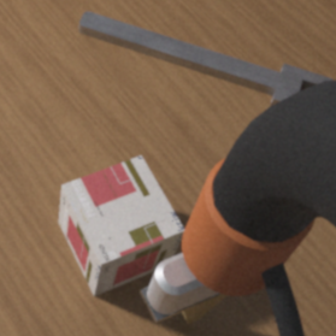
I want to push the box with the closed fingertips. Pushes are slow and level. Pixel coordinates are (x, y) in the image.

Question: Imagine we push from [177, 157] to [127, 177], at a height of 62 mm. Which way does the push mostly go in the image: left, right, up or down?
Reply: left

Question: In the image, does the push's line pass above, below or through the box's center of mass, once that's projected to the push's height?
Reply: Above it

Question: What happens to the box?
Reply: It slides, and turns counterclockwise by about 15° (seen from above).
